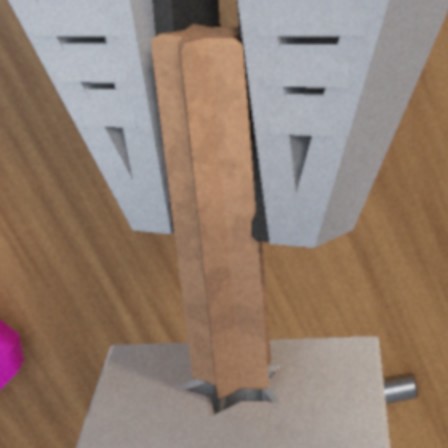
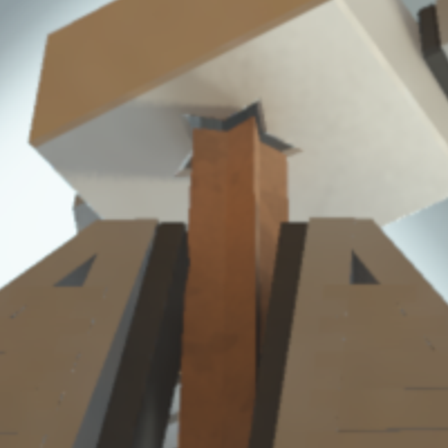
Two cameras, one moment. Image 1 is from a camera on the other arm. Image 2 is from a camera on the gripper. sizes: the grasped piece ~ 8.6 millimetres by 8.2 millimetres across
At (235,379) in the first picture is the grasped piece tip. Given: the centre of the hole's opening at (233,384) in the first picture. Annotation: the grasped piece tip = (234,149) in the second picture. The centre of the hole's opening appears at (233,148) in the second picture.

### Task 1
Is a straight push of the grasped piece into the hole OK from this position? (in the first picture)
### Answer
Yes. It's lined up and straight, so guide it straight in.

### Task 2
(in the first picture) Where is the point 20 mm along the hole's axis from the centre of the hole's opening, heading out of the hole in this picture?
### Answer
(217,209)

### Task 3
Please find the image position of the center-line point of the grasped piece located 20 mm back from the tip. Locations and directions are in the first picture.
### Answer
(218,203)

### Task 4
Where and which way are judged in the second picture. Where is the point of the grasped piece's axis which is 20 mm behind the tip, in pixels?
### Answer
(232,325)

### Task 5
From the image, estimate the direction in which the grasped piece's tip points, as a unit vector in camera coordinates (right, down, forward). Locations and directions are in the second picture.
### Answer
[-0.09, -0.59, 0.80]

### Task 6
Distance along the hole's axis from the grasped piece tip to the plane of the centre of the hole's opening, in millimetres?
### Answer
0.5 mm

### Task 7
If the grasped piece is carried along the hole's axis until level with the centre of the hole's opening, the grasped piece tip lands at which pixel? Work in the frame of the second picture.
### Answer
(234,145)

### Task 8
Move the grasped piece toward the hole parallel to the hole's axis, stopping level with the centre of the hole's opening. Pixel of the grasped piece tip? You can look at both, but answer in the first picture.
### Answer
(236,383)
